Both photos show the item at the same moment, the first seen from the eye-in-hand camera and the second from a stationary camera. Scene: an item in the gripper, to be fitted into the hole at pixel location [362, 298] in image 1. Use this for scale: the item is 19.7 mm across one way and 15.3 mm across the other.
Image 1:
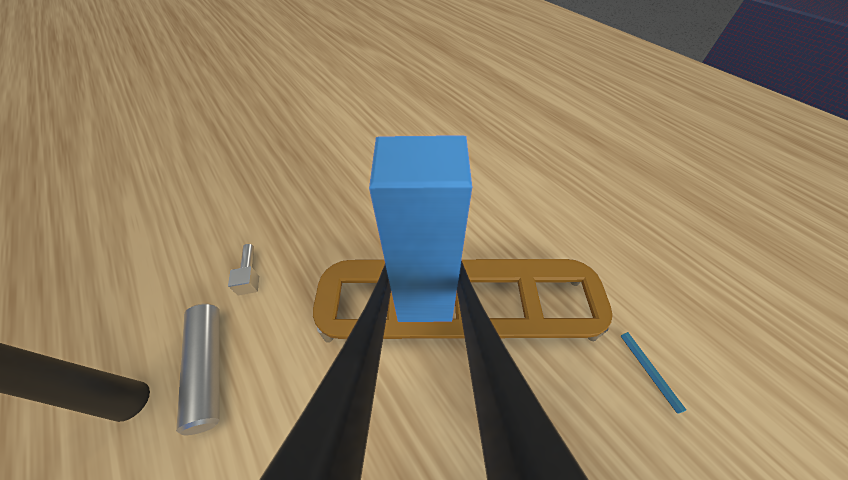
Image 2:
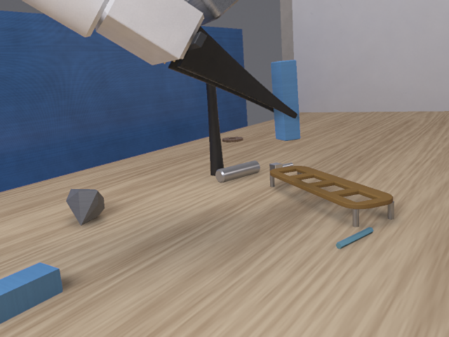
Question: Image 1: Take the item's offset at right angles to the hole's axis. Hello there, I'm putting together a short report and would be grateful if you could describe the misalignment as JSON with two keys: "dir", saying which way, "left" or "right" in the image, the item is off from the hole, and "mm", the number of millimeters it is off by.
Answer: {"dir": "right", "mm": 26}
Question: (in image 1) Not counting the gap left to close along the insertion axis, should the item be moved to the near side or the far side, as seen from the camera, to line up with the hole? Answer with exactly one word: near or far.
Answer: far
